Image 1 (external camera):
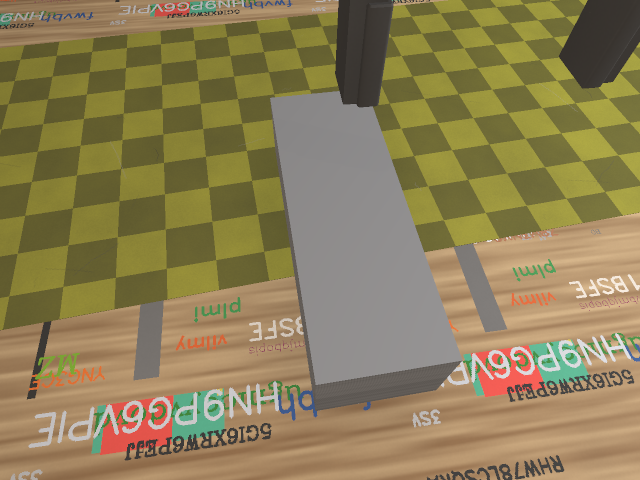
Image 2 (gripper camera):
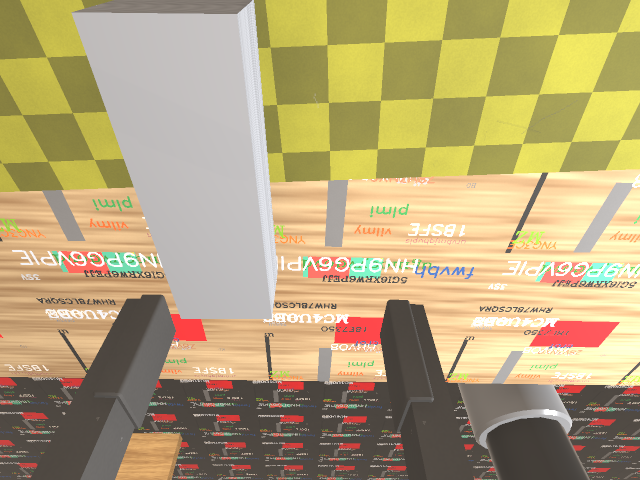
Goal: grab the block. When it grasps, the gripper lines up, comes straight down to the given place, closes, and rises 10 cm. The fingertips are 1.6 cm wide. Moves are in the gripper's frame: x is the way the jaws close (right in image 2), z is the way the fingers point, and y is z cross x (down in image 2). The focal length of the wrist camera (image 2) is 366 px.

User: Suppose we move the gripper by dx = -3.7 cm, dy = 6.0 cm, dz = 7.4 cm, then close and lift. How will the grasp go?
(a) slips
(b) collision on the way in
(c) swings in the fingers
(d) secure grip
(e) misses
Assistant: d

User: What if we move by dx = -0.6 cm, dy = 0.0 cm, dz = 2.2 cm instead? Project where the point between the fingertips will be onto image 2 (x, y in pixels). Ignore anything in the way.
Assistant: (266, 268)

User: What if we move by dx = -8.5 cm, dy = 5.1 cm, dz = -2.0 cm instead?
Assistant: (46, 444)

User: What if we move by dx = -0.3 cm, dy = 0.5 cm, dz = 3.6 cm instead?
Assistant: (278, 253)
